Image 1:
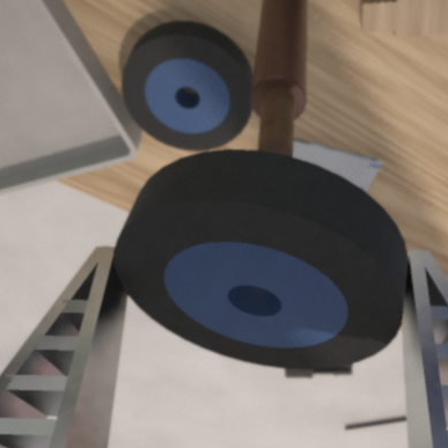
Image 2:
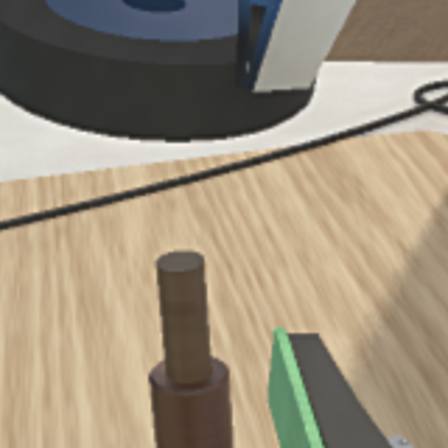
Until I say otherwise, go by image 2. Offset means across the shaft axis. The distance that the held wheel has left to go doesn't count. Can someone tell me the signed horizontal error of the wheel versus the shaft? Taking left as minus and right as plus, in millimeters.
-2.8 mm

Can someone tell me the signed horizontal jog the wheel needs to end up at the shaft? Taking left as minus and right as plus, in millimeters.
+2.8 mm

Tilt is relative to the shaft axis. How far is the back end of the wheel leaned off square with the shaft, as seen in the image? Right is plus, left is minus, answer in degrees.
10°

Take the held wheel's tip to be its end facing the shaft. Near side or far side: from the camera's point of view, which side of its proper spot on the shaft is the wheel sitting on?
Near side

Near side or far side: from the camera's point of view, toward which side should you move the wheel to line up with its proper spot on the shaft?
Far side

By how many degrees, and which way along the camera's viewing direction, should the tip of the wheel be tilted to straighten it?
4° toward the camera

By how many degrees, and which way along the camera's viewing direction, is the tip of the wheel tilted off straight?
4° away from the camera

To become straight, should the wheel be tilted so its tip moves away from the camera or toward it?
It should be tilted so its tip moves toward the camera.
